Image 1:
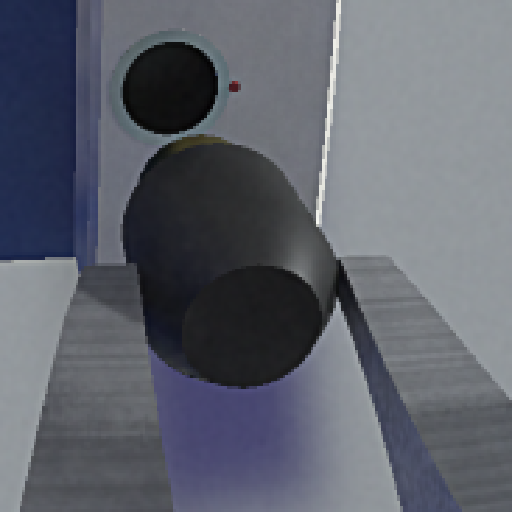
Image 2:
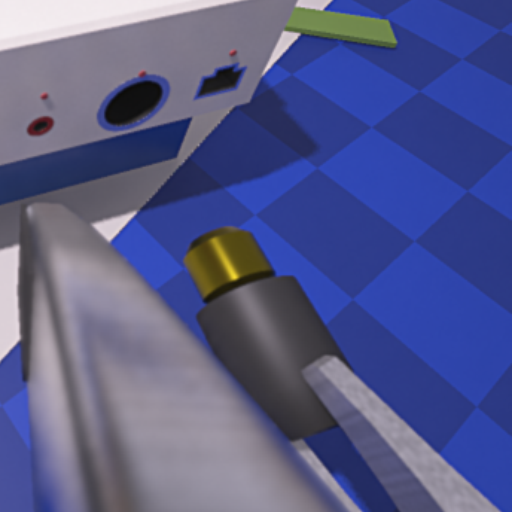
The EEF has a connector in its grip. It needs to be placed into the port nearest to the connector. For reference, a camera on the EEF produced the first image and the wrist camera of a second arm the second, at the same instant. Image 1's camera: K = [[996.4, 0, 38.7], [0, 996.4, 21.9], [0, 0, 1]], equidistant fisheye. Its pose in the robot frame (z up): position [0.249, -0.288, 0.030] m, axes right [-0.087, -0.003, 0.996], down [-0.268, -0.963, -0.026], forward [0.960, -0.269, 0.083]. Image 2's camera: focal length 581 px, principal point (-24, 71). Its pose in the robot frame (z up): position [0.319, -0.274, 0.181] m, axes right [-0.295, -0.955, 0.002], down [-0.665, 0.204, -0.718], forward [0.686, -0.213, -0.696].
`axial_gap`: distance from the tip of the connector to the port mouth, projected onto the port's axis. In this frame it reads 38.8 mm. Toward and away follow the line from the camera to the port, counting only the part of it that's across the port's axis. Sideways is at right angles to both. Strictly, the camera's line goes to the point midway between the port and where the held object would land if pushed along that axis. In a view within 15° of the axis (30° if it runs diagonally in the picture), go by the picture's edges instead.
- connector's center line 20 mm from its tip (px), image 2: (261, 328)
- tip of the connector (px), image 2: (212, 238)
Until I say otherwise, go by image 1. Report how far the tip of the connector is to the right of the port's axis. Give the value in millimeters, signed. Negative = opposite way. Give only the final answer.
-4.4
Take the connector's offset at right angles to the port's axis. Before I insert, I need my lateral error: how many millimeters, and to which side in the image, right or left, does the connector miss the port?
4.4 mm, left
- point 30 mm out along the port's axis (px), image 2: (195, 195)
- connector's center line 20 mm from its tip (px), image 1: (220, 248)
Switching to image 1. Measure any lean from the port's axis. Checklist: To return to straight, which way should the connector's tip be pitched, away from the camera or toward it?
The tip should be pitched 5° toward the camera.
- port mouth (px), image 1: (170, 89)
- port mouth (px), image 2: (133, 103)
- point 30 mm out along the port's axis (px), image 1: (213, 157)
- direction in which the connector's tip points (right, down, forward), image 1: [-0.01, -0.22, 0.98]
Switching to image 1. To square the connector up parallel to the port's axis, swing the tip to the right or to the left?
left
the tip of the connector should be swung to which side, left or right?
left
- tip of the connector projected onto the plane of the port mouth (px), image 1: (142, 91)
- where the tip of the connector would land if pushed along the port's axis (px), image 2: (130, 116)
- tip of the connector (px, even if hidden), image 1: (194, 185)
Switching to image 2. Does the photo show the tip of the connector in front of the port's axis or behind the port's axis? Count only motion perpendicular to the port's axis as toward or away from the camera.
behind
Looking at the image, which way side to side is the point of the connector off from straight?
Right
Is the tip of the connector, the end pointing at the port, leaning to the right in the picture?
Yes
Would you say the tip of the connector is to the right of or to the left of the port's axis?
left
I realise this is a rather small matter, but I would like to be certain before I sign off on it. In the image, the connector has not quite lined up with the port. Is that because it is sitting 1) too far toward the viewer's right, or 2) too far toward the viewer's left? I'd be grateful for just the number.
2
